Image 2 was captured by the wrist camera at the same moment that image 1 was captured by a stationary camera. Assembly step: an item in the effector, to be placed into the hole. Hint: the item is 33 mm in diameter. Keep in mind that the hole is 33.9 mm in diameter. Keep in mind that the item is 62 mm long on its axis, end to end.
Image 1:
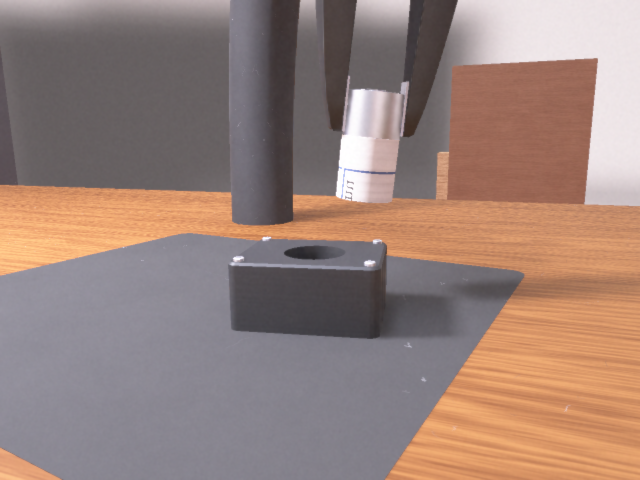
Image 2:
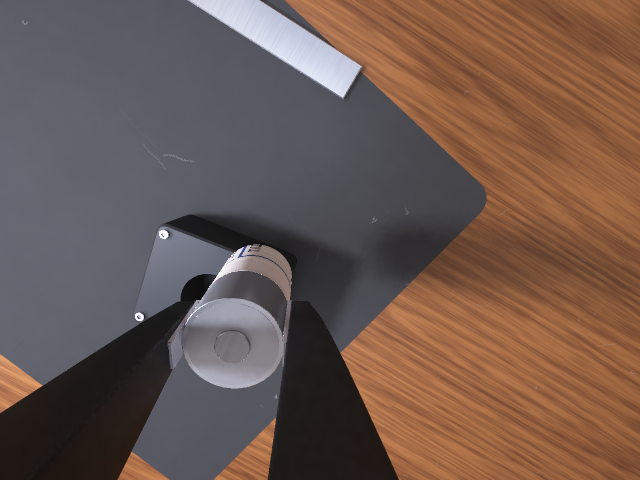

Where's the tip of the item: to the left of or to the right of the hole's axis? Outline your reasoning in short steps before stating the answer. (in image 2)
Leading end at [258, 277], hole at [209, 302]
Gap along the axis ≈ 25.5 mm
Pushed straight in, it lands at [268, 262]
Its miss has a component of 60.8 px to the right
Scale that way ≈ 1.76 px/mm
Offset = 60.8 / 1.76 = 34.5 mm
Answer: Right

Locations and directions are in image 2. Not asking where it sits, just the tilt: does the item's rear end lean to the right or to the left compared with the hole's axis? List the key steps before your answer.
Leading end at [258, 277]
50 mm back along its center line: [239, 328]
If it were straight, that would be at [225, 321]
The difference has a component of 12.6 px to the right
At about 2.81 px/mm, that's 12.6 / 2.81 = 4.5 mm
Its rear end leans asin(4.5 / 50) = 5° that way, so its leading end points to the left
Answer: Right

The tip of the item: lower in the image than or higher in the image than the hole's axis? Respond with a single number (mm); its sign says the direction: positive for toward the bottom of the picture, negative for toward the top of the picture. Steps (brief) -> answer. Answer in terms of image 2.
Leading end at [258, 277], hole at [209, 302]
Gap along the axis ≈ 25.5 mm
Pushed straight in, it lands at [268, 262]
Its miss has a component of 41.0 px toward the top of the picture
Scale that way ≈ 1.7 px/mm
Offset = 41.0 / 1.7 = 24.1 mm
Answer: -24.1

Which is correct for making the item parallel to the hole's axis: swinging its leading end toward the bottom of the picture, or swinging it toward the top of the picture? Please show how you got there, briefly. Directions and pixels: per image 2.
Leading end at [258, 277]
50 mm back along its center line: [239, 328]
If it were straight, that would be at [225, 321]
The difference has a component of 6.6 px toward the bottom of the picture
At about 2.65 px/mm, that's 6.6 / 2.65 = 2.5 mm
Its rear end leans asin(2.5 / 50) = 3° that way, so its leading end points toward the top of the picture
Answer: Down
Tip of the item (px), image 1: [364, 198]
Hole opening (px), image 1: [314, 252]
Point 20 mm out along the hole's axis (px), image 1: [314, 216]
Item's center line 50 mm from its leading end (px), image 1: [373, 111]
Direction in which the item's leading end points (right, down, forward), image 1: [-0.09, 0.97, 0.23]
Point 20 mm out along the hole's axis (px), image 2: [196, 317]
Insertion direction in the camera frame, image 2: [0.06, -0.21, 0.97]
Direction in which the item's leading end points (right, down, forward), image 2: [-0.03, -0.26, 0.96]
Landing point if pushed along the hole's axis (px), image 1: [363, 240]

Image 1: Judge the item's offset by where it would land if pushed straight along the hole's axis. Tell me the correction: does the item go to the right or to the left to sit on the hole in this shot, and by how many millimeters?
To the left, 28.1 millimeters

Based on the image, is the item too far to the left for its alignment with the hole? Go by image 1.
No
